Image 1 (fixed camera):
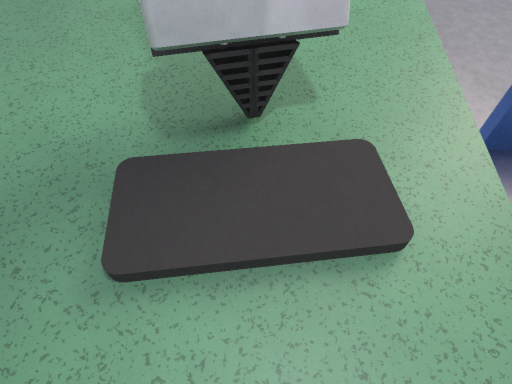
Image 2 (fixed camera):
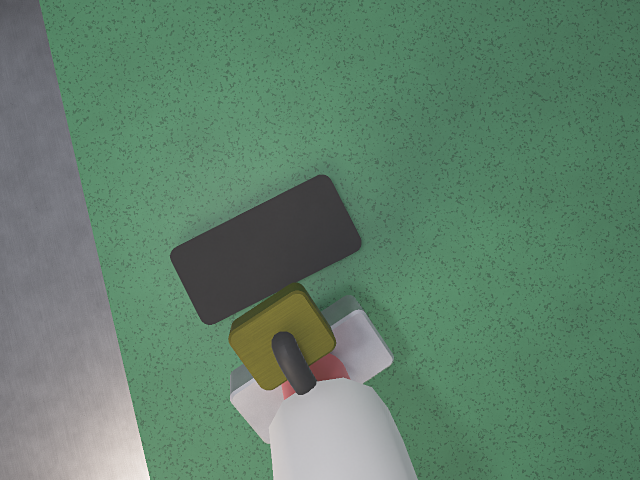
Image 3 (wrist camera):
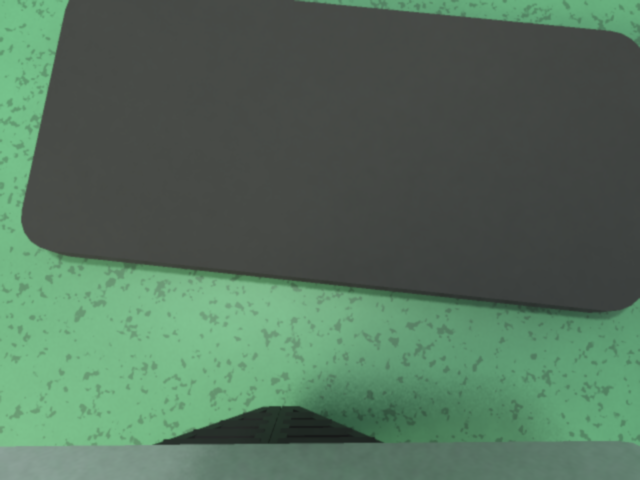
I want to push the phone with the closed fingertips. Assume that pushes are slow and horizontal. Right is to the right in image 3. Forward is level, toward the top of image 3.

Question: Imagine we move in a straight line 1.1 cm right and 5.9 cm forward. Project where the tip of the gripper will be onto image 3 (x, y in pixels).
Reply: (325, 203)

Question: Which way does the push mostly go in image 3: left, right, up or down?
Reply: up

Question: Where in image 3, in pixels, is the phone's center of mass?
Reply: (340, 143)

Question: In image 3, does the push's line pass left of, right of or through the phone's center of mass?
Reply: Through it

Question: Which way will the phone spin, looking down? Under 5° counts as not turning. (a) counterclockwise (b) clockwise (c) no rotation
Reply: c
